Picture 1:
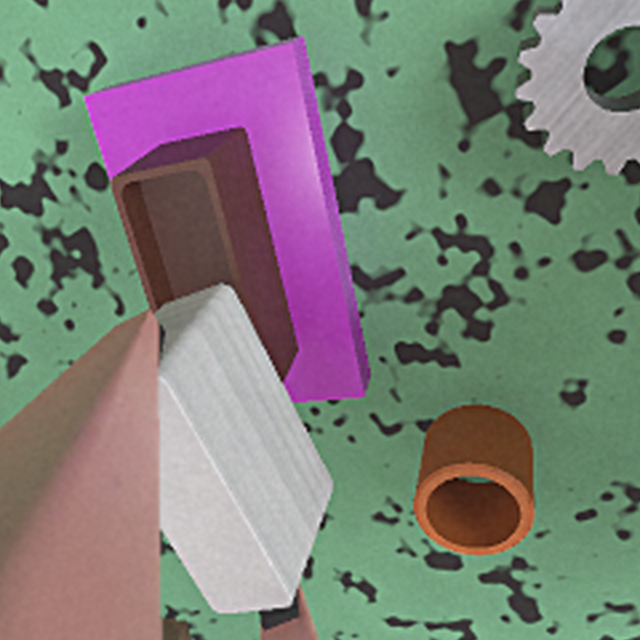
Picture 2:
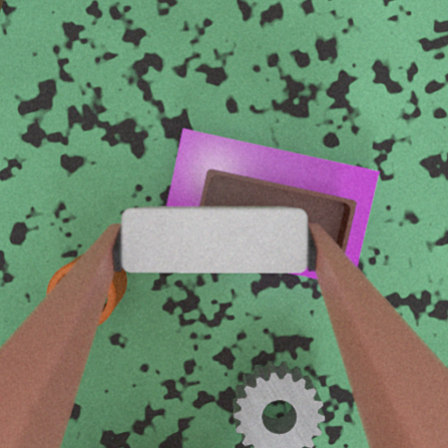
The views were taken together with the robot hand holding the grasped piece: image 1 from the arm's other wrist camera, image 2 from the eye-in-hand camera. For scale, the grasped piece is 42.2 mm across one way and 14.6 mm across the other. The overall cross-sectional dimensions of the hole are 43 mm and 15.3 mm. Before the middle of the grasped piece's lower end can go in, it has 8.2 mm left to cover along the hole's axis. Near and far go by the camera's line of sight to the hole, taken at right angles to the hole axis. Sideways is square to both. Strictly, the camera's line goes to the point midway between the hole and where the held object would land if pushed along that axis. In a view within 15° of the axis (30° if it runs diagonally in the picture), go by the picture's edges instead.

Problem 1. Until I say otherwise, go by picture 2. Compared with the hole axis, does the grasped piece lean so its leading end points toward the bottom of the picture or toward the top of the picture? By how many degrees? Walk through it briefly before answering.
Leading end at x=216, y=232
20 mm back along its center line: x=214, y=237
If it were straight, that would be at x=216, y=242
The difference has a component of 4.5 px toward the top of the picture
At about 4.1 px/mm, that's 4.5 / 4.1 = 1.1 mm
Its rear end leans asin(1.1 / 20) = 3° that way, so its leading end points toward the bottom of the picture
Answer: Down, 3 deg
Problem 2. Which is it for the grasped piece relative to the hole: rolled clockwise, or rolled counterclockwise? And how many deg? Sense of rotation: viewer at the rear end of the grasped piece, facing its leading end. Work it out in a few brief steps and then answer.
Across its leading end, its midline runs from x=141, y=232 to x=291, y=232
Matched to the hole, that would run from x=143, y=216 to x=289, y=248
So it's rolled about 12° counterclockwise
Answer: Counterclockwise, 12 deg
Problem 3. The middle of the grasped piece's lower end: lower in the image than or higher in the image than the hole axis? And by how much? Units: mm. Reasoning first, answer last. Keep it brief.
Leading end at x=216, y=232, hole at x=276, y=213
Gap along the axis ≈ 8.2 mm
Pushed straight in, it lands at x=216, y=228
Its miss has a component of 15.0 px toward the bottom of the picture
Scale that way ≈ 3.34 px/mm
Offset = 15.0 / 3.34 = 4.5 mm
Answer: Lower, 4.5 mm
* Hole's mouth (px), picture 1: x=194, y=298
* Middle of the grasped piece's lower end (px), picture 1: x=249, y=401
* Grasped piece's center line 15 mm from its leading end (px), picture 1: x=219, y=453
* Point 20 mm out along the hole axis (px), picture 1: x=152, y=351
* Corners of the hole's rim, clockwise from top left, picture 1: x=117, y=184, x=202, y=167, x=265, y=402, x=188, y=408
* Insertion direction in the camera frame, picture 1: [0.30, -0.50, 0.81]
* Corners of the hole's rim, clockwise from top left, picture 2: x=211, y=173, x=352, y=203, x=340, y=253, x=200, y=223
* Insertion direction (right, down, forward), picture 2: [0.00, -0.05, 1.00]
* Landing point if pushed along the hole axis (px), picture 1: x=261, y=377
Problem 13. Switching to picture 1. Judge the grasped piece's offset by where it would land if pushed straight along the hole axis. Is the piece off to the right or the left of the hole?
It's off to the right.
